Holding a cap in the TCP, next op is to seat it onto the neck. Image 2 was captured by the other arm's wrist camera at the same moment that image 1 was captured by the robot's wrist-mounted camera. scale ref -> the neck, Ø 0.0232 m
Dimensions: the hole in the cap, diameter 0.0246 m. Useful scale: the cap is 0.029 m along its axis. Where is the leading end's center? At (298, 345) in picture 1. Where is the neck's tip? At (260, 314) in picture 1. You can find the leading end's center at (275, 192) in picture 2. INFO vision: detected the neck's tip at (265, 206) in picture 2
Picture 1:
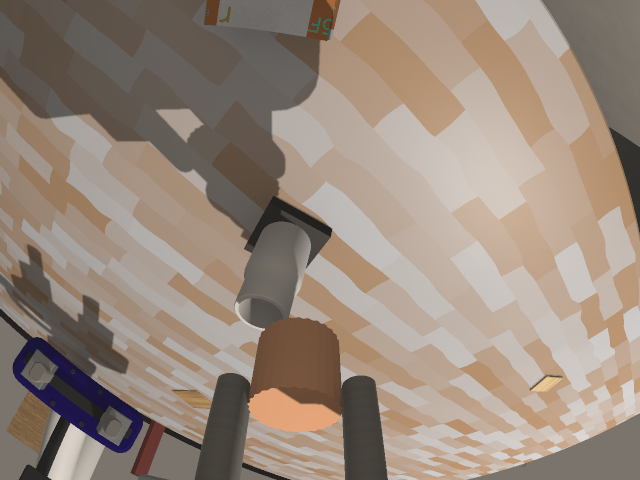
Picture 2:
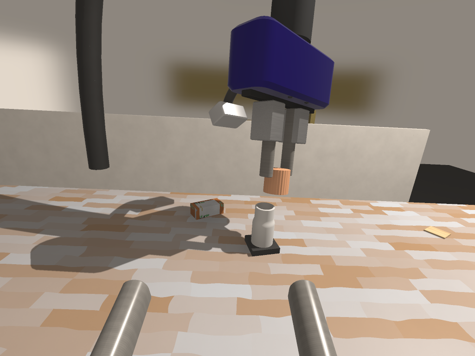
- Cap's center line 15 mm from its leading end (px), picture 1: (296, 378)
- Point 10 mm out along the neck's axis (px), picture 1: (253, 333)
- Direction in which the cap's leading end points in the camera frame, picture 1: [0.00, -0.51, 0.86]
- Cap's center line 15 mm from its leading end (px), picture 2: (276, 180)
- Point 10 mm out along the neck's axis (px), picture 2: (265, 198)
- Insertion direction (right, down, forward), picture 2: [-0.05, 0.95, 0.31]
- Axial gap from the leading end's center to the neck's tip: 13 mm
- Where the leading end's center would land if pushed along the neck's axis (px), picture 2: (274, 202)
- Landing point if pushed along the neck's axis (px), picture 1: (304, 319)

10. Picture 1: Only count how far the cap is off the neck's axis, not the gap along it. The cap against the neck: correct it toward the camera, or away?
away

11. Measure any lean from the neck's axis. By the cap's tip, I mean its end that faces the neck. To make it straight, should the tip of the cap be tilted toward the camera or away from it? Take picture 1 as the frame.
The tip should be tilted 8° toward the camera.

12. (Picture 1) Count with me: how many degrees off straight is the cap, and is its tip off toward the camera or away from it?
8 degrees, away from the camera.

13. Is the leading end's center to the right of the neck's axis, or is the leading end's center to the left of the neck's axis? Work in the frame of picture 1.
Right

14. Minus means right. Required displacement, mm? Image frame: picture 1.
18 mm

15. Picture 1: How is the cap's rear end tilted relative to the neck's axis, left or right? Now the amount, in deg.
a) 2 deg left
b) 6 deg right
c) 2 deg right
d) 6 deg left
b

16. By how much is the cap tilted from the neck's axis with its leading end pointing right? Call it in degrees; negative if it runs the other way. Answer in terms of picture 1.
-6

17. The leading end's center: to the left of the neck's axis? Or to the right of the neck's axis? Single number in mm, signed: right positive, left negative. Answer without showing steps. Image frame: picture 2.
11

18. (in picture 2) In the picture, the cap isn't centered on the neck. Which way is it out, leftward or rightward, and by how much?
Rightward, 11 mm
